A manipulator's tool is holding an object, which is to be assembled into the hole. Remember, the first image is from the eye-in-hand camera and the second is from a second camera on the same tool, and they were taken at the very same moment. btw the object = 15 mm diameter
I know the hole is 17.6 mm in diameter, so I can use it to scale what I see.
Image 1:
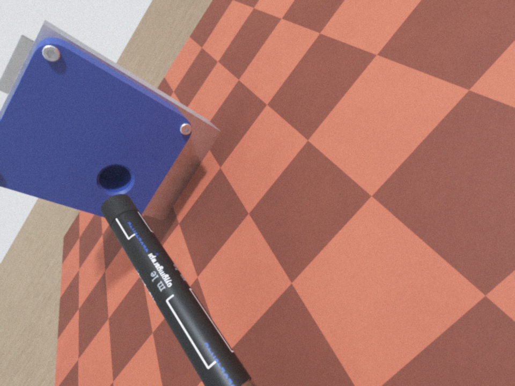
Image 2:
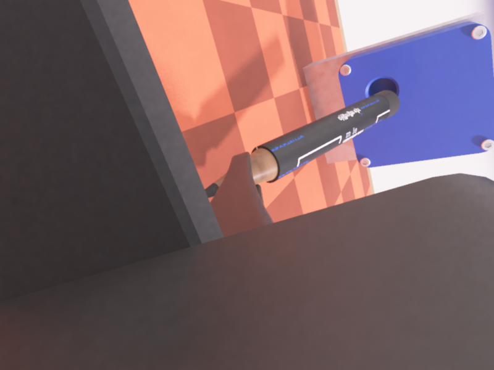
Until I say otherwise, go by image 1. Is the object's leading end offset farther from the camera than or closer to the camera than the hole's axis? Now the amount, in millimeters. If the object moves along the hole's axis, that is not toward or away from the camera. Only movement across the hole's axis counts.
Closer, 3.4 mm
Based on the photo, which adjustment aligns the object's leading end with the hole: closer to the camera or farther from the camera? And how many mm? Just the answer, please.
Farther, 3.4 mm
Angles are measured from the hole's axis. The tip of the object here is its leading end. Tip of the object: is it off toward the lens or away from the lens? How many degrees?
Toward the lens, 17°
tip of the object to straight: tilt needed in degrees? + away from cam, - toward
+17°
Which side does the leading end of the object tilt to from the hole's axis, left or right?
Left
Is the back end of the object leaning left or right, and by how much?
Right, 13°
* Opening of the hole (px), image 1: (116, 180)
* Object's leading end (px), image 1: (115, 204)
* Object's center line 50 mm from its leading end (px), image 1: (163, 279)
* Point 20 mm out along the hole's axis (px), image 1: (120, 196)
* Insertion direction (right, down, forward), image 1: [-0.46, -0.48, 0.75]
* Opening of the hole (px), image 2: (382, 92)
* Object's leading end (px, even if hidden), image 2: (387, 103)
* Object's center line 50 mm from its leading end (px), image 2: (340, 126)
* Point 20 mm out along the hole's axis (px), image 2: (379, 99)
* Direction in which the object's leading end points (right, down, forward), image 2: [0.70, -0.37, 0.61]
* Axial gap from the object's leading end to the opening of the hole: 31.8 mm
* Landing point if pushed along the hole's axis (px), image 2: (389, 91)
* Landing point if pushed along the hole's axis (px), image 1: (108, 176)
